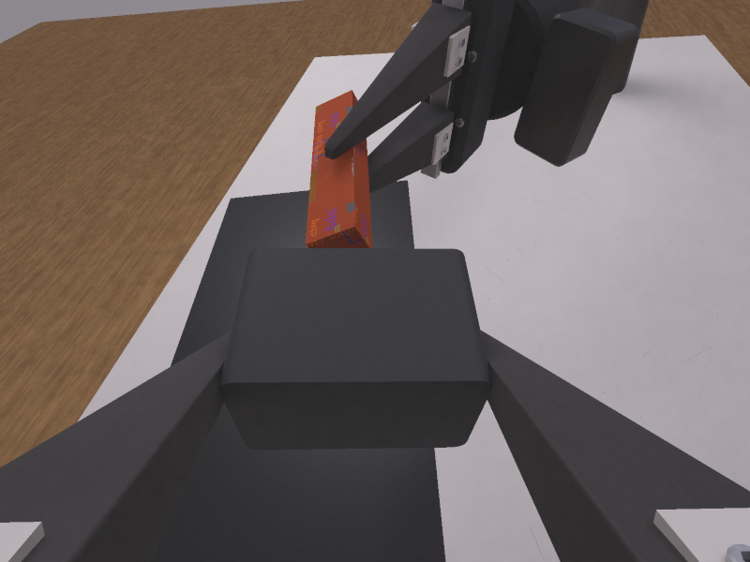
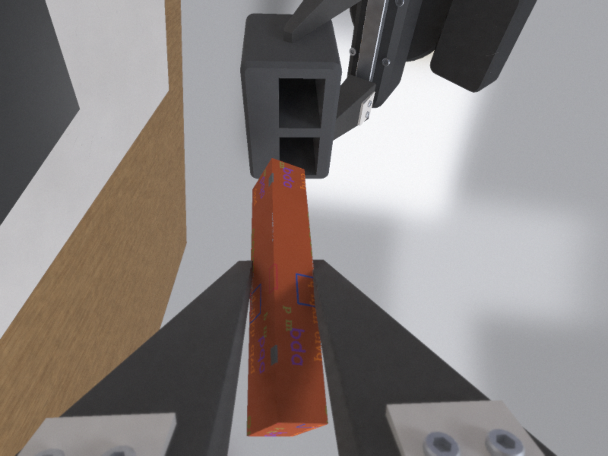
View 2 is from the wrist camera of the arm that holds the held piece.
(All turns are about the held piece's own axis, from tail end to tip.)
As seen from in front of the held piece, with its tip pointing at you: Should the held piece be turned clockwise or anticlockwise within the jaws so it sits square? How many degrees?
Clockwise, 26°
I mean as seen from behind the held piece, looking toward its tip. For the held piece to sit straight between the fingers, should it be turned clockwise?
No
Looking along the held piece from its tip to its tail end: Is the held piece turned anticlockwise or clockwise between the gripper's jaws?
Anticlockwise
